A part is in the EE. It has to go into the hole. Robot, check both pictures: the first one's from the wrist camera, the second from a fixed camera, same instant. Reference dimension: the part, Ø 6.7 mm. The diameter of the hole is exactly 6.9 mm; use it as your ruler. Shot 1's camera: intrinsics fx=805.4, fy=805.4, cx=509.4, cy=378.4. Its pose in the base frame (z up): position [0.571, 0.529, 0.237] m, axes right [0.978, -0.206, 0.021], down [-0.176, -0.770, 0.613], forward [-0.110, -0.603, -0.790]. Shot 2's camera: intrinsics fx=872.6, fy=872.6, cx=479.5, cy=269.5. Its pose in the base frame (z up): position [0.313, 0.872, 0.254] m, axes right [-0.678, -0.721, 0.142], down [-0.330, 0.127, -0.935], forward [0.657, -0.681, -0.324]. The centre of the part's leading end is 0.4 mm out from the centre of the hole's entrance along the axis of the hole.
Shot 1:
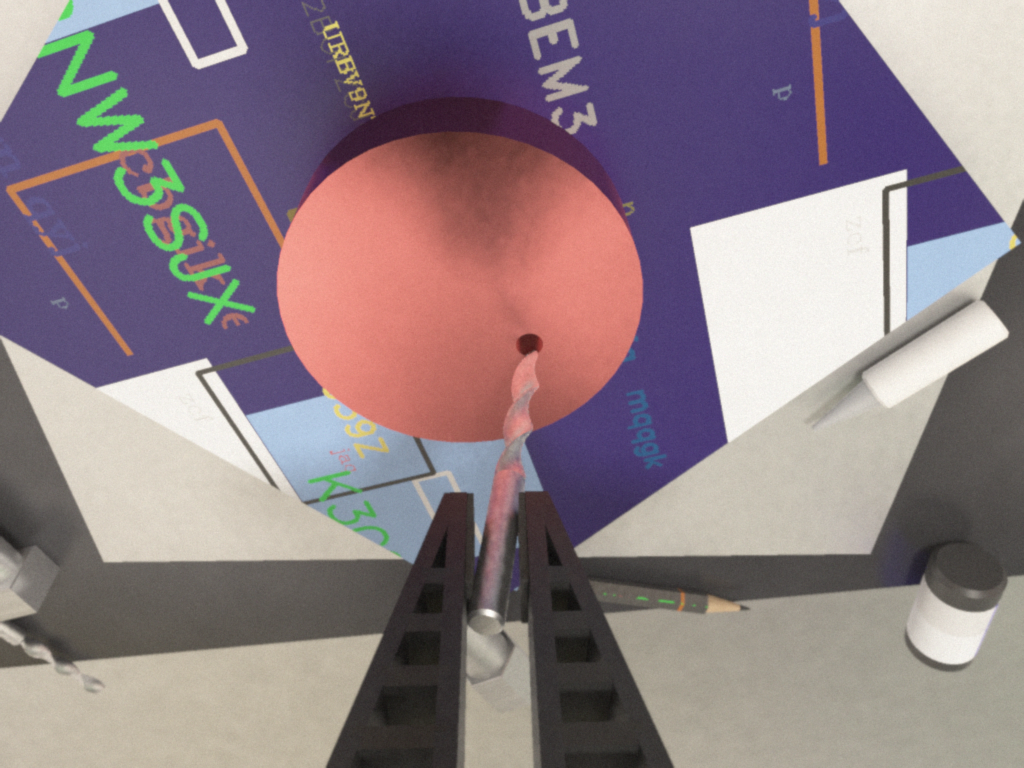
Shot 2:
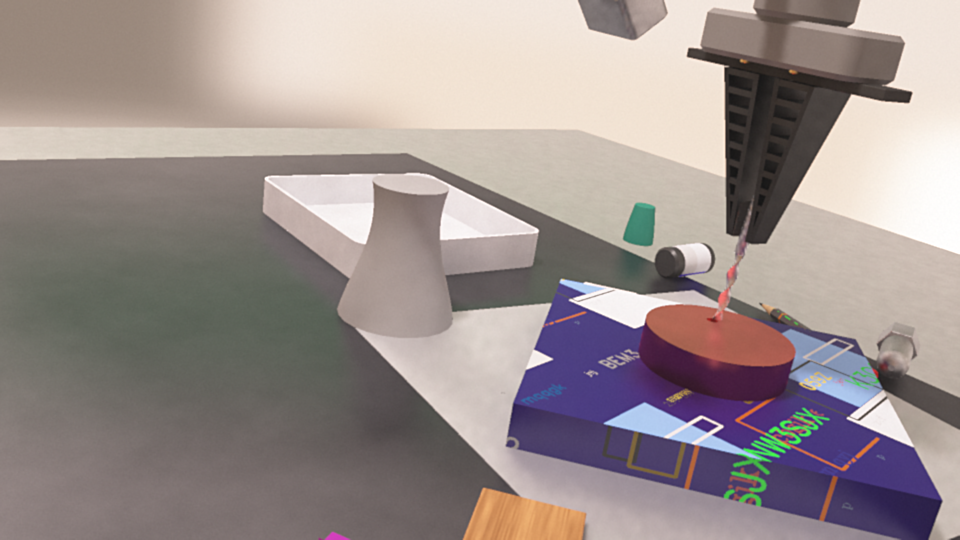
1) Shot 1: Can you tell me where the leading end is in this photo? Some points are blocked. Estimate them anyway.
(529, 360)

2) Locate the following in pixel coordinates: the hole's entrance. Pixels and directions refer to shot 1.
(529, 344)

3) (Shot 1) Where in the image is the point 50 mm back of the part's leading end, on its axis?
(506, 496)

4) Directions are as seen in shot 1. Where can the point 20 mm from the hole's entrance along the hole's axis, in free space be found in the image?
(533, 395)

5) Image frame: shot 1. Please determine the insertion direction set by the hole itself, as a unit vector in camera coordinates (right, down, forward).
[-0.02, -0.61, 0.79]

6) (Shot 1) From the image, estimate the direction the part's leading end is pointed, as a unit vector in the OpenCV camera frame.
[0.11, -0.57, 0.82]

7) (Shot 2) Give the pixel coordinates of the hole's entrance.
(712, 320)

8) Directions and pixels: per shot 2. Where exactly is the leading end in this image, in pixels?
(717, 318)

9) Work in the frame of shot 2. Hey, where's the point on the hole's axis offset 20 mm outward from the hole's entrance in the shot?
(719, 289)

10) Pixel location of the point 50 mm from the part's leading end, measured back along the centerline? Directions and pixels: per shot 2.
(742, 246)

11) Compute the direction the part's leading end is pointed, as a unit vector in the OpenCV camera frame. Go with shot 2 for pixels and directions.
[-0.17, 0.88, 0.45]

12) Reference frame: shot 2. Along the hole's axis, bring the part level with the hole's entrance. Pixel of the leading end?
(717, 319)

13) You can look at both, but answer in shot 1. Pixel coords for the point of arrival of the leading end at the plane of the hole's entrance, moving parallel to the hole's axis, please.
(529, 359)

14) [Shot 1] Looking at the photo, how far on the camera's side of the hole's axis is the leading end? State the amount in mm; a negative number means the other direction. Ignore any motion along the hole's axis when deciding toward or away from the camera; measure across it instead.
-4.5

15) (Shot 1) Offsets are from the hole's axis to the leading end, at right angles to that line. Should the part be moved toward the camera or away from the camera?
toward the camera

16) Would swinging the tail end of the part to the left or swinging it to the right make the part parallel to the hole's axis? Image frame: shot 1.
Right

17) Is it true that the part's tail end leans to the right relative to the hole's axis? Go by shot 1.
No

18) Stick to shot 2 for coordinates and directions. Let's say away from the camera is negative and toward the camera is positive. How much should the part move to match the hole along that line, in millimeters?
+3.6 mm
